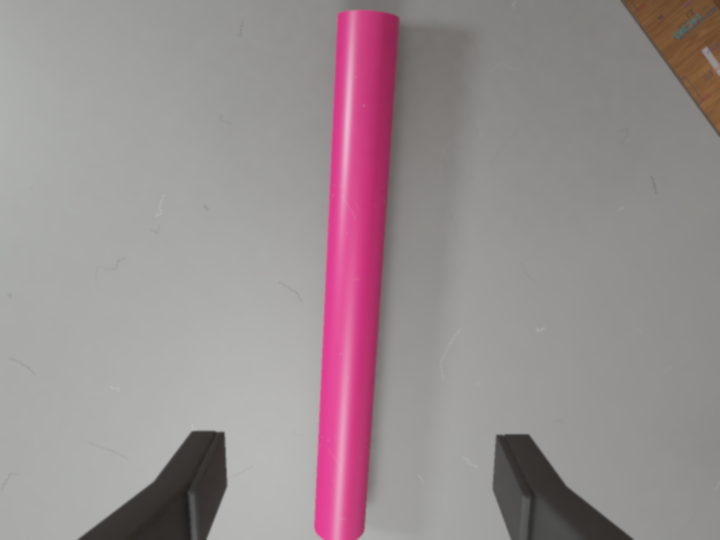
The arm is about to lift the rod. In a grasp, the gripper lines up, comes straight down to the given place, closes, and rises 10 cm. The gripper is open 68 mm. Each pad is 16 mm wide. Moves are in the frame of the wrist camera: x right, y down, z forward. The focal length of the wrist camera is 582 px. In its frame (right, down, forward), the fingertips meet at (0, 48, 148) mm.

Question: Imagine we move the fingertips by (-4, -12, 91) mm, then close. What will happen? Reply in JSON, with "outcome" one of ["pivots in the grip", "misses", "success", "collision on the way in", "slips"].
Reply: {"outcome": "success"}

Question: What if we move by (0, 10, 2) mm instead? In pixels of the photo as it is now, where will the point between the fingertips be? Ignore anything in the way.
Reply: (361, 496)

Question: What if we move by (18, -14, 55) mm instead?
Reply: (412, 368)
